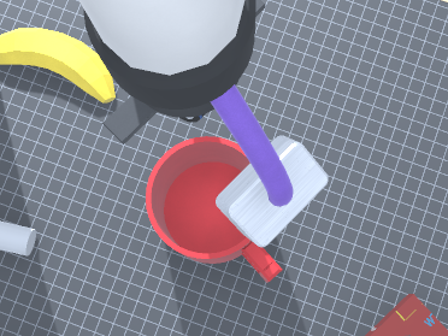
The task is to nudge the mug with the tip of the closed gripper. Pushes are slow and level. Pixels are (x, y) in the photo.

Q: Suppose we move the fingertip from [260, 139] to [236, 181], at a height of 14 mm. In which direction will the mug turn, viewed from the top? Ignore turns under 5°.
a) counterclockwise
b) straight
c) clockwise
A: b
